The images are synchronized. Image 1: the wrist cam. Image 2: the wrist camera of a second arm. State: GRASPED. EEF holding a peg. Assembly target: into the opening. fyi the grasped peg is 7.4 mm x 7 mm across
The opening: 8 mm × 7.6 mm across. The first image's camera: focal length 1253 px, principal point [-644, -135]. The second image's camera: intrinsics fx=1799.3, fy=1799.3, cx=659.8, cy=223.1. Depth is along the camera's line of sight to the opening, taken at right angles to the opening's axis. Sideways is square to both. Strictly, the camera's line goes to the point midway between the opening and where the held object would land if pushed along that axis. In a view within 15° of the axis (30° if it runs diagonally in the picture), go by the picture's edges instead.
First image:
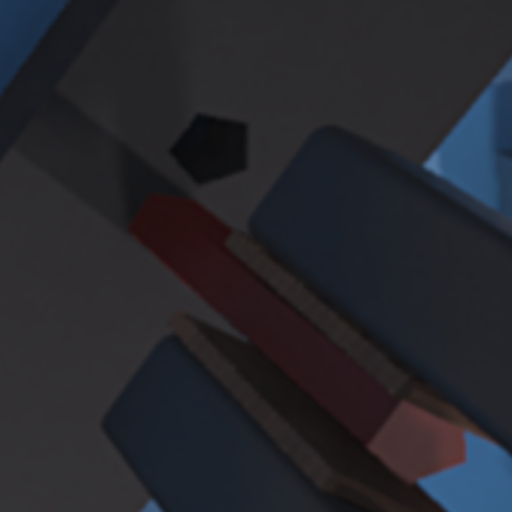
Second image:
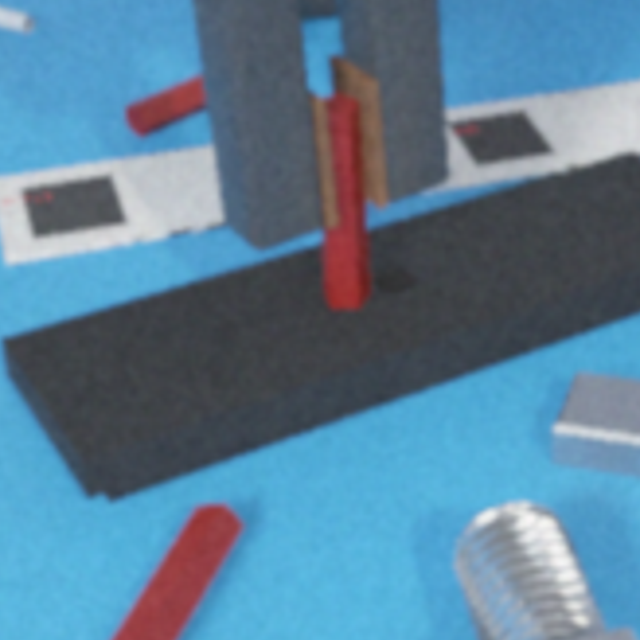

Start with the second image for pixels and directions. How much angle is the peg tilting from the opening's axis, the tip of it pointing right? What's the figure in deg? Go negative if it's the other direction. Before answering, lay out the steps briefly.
Tip at [347, 298]
30 mm back along its center line: [337, 135]
If it were straight, that would be at [337, 135]
The difference has a component of 0.0 px left
At about 6.58 px/mm, that's 0.0 / 6.58 = 0.0 mm
Its back end leans asin(0.0 / 30) = 0° that way
Answer: 0
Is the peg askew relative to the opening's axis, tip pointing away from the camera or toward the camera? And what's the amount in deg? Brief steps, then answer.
If it were straight, the peg would be seen about 57° from end-on
It's seen about 57° from end-on
Its back end leans 57 - 57 = 0°
Answer: 0°
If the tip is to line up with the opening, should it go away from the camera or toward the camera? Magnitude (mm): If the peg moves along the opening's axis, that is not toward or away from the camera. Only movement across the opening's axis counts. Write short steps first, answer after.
The second image: tip at [347, 298], opening at [395, 280]
The first image: tip at [165, 224], opening at [212, 148]
Let g be the gap along the axis, d the offset away from the second image's camera, and s the offset to the right in the second image
s ≈ -7.9 mm
In the second image it looks -2.5 mm out along the axis: 0.84 g + 0.54 d + 0.01 s = -2.5
In the first image it looks 1.5 mm out along the axis: 0.6 g - 0.75 d + 0.28 s = 1.5
Solving: g = 0.2 mm, d = -4.8 mm
Answer: away, 4.8 mm
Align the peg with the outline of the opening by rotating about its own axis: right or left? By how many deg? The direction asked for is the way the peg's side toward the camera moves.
left, 4°
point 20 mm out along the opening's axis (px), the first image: [347, 242]
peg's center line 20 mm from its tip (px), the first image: [290, 330]
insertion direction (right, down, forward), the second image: [-0.04, 0.86, 0.51]
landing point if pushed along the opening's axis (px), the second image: [347, 298]
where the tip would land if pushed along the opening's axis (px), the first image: [164, 223]
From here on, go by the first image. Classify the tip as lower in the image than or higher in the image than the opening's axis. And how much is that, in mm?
lower, 9.0 mm
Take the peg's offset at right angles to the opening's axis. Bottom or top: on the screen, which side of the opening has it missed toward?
bottom
